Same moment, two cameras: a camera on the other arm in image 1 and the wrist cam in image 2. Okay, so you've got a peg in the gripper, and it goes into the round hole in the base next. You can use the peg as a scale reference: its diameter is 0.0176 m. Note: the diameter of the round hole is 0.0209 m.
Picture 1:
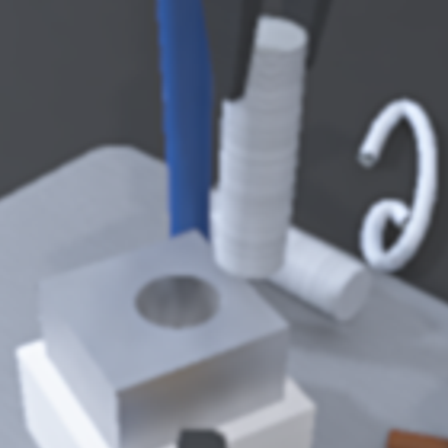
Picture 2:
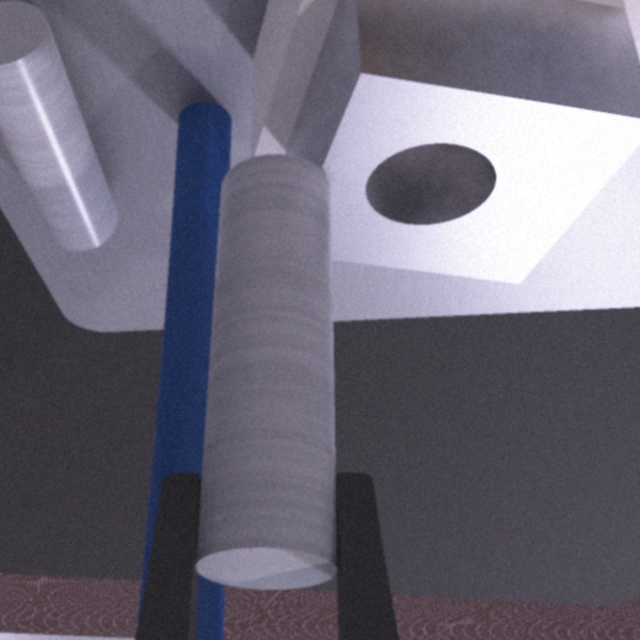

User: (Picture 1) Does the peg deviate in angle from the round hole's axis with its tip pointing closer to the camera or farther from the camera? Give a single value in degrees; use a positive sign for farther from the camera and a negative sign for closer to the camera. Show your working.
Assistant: If it were straight, the peg would be seen about 54° from end-on
It's seen about 53° from end-on
Its back end leans 54 - 53 = 1° closer to the camera, so its tip points farther from the camera
So: 1
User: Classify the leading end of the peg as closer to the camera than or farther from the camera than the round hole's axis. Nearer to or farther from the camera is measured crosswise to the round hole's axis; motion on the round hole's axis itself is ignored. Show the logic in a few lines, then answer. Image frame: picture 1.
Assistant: Picture 1: tip at (250,256), round hole at (178,300)
Picture 2: tip at (276,191), round hole at (430,186)
Let g be the gap along the axis, d the offset away from picture 1's camera, and s the offset to the right in picture 1
s ≈ 17.7 mm
In picture 1 it looks 10.7 mm out along the axis: 0.78 g + 0.62 d - 0.03 s = 10.7
In picture 2 it looks -24.3 mm across the axis (right is positive): -0.83 d - 0.56 s = -24.3
Solving: g = 0.6 mm, d = 17.3 mm
So: farther
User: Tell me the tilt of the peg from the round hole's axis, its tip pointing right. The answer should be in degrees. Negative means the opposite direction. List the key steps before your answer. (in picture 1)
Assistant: Tip at (250,256)
50 mm back along its center line: (263,79)
If it were straight, that would be at (254,77)
The difference has a component of 9.4 px right
At about 4.41 px/mm, that's 9.4 / 4.41 = 2.1 mm
Its back end leans asin(2.1 / 50) = 2° that way, so its tip points left
So: -2
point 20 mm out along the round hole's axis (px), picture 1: (176,232)
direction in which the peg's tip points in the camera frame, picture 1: [0.05, 0.80, 0.60]
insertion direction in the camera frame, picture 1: [0.09, 0.81, 0.59]
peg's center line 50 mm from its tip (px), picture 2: (268,485)
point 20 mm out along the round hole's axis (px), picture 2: (442,292)
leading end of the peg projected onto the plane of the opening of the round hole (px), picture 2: (276,189)
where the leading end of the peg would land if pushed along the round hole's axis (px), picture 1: (250,258)
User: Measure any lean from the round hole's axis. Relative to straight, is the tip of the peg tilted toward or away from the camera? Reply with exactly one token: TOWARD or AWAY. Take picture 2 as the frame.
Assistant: AWAY
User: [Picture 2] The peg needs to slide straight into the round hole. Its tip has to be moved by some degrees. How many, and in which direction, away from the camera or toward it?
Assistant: 2 degrees, toward the camera.
